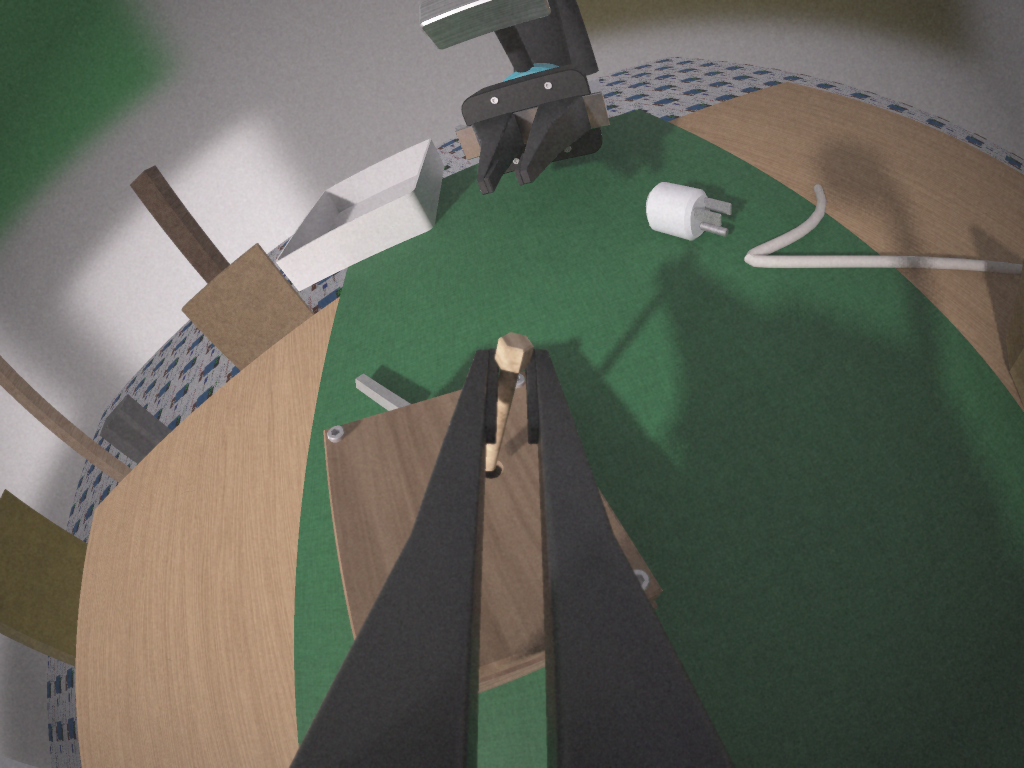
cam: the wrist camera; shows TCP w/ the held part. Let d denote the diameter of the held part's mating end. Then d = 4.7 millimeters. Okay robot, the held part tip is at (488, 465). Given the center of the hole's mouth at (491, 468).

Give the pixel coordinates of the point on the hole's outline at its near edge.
(492, 477)
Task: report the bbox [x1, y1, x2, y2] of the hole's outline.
[481, 460, 501, 477]
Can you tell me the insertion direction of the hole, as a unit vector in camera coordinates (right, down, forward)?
[0.04, 0.74, 0.68]
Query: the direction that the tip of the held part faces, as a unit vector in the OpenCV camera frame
[-0.18, 0.78, 0.60]
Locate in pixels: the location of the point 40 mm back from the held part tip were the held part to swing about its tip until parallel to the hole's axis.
(475, 365)
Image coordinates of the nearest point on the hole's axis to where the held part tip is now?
(490, 464)
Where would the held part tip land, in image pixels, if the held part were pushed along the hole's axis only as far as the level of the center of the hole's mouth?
(488, 469)
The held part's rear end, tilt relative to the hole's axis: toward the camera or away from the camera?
away
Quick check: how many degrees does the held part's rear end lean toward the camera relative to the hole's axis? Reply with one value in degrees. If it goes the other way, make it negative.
-3
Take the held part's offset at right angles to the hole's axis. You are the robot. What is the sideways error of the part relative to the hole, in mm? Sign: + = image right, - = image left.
-1 mm
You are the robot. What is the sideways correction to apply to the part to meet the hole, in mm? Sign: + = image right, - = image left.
+1 mm
